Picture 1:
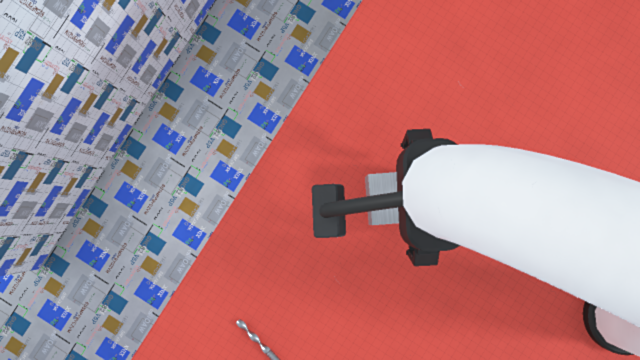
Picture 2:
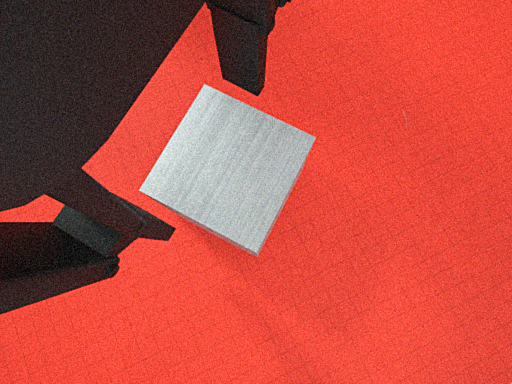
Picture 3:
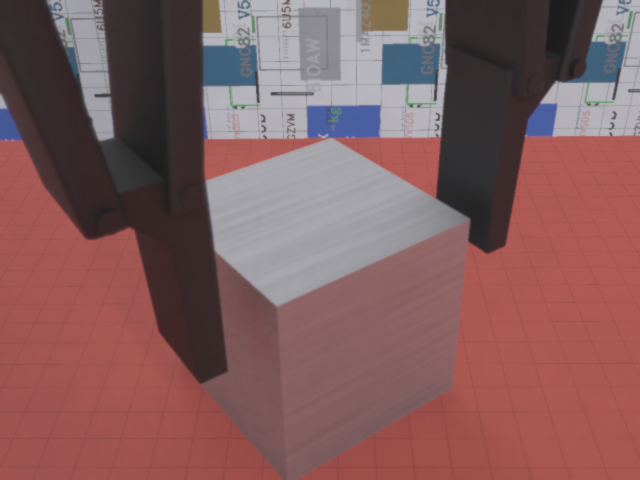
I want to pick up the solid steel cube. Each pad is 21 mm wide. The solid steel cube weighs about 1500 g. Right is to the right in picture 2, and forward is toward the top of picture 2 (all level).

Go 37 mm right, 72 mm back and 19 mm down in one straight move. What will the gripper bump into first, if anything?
The solid steel cube
